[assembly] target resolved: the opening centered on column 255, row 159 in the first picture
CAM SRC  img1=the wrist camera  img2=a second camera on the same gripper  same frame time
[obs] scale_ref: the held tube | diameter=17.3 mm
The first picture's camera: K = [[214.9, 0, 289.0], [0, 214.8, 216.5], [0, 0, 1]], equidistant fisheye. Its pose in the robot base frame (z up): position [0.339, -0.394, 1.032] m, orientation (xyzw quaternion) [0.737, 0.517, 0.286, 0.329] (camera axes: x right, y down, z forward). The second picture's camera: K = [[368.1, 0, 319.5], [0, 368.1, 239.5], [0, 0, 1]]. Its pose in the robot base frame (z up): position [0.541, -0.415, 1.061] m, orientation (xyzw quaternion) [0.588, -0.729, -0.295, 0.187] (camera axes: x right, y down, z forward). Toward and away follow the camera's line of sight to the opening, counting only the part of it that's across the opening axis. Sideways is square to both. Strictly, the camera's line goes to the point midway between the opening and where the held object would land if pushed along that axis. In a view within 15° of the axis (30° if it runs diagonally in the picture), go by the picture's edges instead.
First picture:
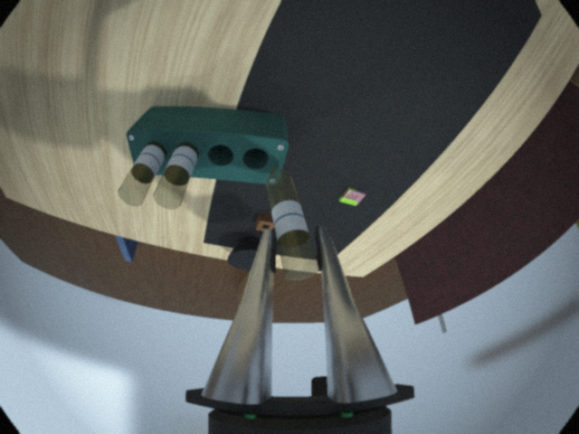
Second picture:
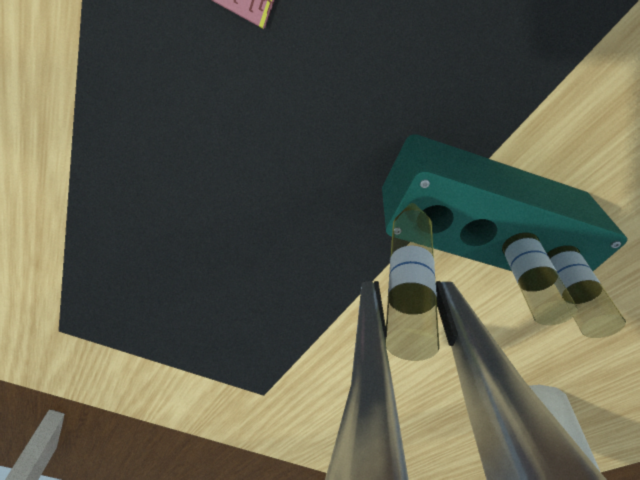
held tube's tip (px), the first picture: (275, 168)
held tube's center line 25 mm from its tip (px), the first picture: (281, 192)
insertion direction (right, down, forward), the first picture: [-0.08, -0.78, 0.62]
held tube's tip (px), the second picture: (412, 206)
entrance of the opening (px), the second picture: (434, 219)
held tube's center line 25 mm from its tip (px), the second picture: (412, 238)
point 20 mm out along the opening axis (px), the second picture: (441, 245)
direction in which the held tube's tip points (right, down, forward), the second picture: [0.19, -0.63, 0.75]
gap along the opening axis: 1.9 mm
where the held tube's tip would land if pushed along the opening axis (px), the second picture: (411, 204)
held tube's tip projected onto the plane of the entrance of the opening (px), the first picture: (275, 166)

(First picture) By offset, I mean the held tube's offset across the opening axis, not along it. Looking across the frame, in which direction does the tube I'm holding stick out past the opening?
To the right.

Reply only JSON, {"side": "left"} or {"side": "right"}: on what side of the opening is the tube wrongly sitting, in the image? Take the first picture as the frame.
{"side": "right"}

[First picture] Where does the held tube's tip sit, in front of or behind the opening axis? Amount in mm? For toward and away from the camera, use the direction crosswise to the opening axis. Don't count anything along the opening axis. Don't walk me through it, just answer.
6.9 mm behind

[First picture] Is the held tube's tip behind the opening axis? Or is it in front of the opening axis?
behind
